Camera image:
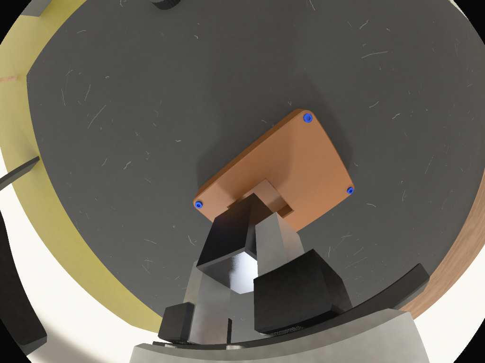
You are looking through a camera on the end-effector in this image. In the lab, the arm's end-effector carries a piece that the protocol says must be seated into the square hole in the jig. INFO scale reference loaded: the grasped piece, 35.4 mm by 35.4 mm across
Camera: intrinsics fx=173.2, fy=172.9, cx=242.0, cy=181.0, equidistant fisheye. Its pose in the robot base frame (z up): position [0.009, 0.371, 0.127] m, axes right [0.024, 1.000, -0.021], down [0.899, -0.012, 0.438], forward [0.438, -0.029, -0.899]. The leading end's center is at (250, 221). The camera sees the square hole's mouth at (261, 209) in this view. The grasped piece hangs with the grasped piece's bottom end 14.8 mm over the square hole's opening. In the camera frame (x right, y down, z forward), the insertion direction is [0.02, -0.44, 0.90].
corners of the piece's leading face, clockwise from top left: (217, 217), (253, 193), (284, 225), (248, 242)
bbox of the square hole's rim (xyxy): [228, 179, 293, 233]
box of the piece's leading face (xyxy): [217, 193, 284, 242]
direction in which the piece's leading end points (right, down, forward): [0.14, -0.49, 0.86]
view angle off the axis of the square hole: 36°
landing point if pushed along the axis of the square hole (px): (250, 209)
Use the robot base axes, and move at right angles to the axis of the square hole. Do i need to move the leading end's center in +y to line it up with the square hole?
yes
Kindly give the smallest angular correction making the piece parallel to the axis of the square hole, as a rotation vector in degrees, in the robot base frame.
[-7, -3, 0]
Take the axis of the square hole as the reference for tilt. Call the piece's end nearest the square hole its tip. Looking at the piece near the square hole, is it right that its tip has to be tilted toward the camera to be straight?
No
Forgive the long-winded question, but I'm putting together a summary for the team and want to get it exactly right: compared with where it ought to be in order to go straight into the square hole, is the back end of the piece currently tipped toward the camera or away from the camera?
Away
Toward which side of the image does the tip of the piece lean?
Right
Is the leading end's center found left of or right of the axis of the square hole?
left
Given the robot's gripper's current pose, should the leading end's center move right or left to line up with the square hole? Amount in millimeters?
right, 8 mm
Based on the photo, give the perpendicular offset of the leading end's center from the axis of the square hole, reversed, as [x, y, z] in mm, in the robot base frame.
[0.2, 8.5, 0.0]
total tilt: 8°
